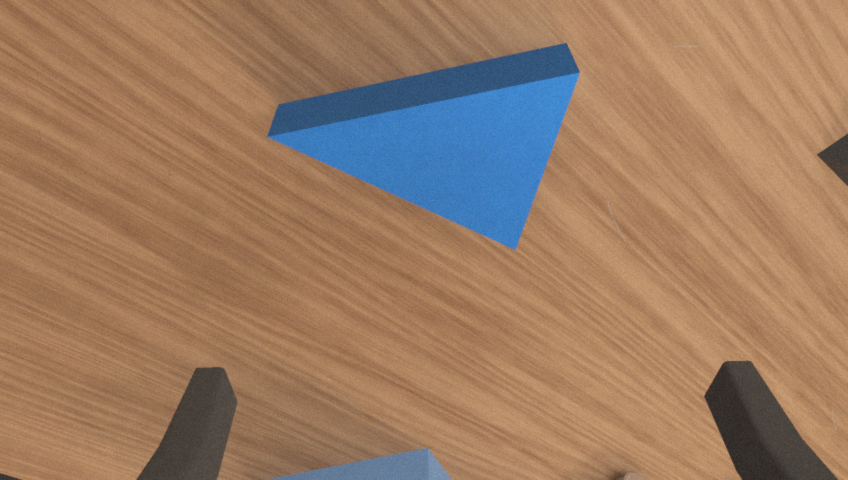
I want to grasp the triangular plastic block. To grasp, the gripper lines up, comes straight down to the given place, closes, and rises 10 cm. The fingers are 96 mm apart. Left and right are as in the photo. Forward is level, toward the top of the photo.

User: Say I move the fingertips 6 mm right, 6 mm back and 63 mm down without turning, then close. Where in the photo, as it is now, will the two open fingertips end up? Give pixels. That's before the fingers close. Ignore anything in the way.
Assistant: [310, 208] and [643, 204]

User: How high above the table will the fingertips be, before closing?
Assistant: 21 mm

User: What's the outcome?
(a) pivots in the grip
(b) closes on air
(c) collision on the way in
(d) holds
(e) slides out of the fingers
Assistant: b
